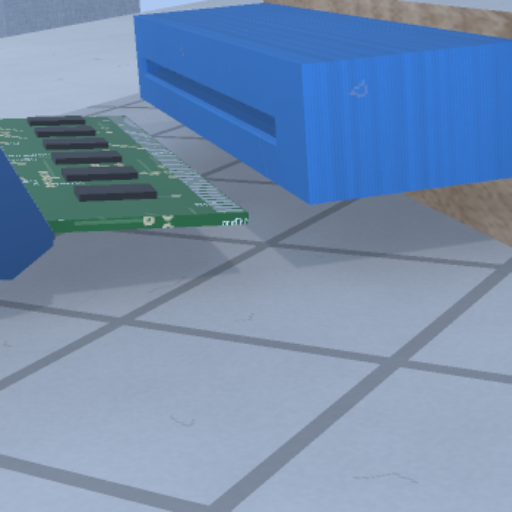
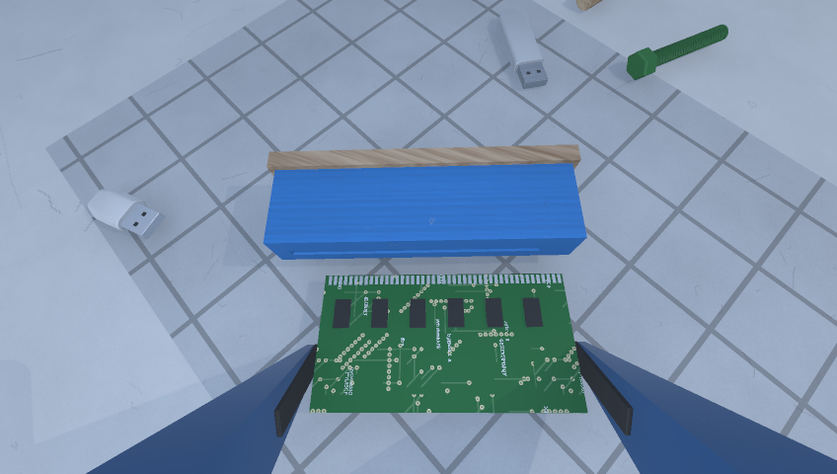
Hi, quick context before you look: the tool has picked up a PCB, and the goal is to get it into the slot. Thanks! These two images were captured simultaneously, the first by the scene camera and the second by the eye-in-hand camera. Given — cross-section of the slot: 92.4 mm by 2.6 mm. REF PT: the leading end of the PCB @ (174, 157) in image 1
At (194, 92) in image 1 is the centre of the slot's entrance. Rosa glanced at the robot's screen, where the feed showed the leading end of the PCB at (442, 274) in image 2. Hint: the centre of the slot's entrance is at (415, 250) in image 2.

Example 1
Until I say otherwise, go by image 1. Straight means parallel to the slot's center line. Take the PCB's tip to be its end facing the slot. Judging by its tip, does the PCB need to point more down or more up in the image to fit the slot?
up

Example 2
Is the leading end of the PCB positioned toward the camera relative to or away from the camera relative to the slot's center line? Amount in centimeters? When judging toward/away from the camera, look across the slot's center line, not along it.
0.88 cm toward

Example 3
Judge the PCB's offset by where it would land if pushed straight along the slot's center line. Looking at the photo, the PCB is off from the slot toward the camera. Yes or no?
Yes

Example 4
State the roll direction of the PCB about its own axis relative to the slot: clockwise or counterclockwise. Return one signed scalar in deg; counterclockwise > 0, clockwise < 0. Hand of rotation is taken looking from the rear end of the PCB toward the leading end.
0

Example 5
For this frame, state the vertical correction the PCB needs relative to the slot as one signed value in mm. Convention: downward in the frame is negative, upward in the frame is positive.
+10.7 mm

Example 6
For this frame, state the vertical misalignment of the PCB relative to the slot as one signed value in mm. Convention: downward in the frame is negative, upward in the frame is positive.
-10.7 mm

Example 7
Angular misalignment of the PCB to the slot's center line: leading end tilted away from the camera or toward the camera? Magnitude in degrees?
0°

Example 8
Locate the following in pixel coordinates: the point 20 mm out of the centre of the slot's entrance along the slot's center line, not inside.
(81, 104)

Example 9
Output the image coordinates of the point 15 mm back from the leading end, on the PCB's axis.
(84, 160)

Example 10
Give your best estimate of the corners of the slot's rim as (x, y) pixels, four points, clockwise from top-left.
(144, 61), (270, 120), (272, 139), (145, 73)

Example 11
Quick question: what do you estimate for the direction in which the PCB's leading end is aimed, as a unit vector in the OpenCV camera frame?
[0.98, -0.03, 0.21]

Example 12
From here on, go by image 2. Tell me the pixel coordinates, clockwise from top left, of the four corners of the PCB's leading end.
(331, 275), (555, 273), (554, 274), (332, 276)

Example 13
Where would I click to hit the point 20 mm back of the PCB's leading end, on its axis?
(444, 326)

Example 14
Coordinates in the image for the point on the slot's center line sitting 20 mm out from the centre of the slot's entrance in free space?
(415, 304)

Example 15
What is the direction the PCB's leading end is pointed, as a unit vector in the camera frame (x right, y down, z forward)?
[0.00, -0.89, 0.45]

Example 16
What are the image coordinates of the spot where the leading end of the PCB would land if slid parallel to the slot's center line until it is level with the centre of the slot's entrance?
(442, 258)

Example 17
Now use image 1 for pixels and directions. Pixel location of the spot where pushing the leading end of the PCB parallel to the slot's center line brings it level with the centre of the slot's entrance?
(213, 153)

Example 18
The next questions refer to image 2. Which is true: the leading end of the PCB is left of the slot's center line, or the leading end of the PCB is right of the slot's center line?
Right

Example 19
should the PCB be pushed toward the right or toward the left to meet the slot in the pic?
toward the left
